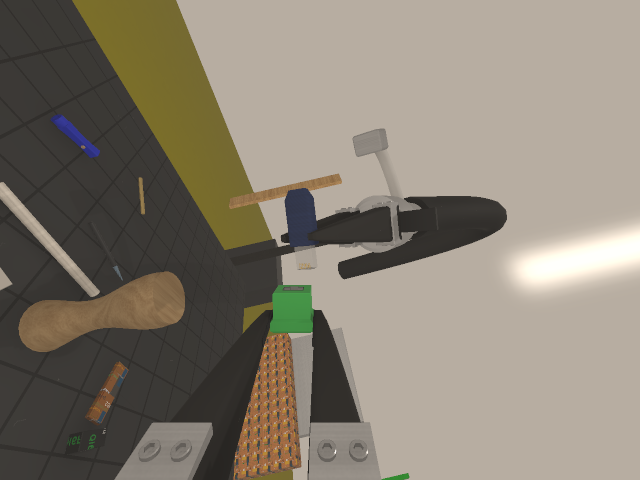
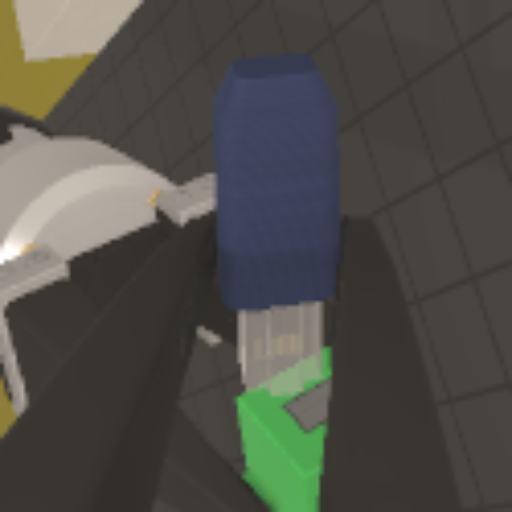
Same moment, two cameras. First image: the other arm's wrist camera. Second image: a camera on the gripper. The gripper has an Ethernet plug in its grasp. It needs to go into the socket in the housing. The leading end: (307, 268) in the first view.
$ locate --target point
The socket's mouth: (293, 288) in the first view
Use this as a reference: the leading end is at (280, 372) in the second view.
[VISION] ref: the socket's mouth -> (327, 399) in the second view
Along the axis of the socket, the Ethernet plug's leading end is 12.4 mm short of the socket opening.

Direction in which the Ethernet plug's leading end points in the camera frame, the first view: [0.11, 0.99, 0.06]

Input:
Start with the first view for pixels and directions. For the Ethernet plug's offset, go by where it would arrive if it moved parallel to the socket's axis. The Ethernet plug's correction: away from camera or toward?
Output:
Toward the camera.

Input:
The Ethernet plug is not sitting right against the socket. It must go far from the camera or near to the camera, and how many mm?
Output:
Near to the camera, by 2 mm.

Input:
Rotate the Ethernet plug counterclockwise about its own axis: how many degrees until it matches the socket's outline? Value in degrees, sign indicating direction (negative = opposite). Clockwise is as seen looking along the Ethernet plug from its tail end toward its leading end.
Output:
21

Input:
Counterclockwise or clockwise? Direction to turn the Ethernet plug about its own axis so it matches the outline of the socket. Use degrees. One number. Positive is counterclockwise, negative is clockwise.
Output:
21

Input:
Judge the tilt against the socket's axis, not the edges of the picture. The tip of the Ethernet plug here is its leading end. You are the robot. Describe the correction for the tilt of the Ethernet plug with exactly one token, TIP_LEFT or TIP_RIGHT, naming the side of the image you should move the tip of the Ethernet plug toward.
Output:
TIP_LEFT

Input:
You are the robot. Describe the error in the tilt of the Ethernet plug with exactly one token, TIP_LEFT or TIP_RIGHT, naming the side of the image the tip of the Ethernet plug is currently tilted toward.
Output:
TIP_RIGHT
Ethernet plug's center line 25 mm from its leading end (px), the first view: (302, 229)
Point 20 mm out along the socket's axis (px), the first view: (293, 257)
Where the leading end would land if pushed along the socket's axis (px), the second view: (290, 436)
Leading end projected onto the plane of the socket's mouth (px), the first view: (307, 287)
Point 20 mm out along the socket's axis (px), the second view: (314, 297)

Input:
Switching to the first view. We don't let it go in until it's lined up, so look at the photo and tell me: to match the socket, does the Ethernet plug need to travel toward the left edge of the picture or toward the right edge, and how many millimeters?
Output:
Toward the left edge, 9 mm

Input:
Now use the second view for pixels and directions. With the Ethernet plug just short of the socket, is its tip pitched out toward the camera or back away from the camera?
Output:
Out toward the camera

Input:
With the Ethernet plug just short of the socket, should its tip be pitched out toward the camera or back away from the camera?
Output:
Back away from the camera
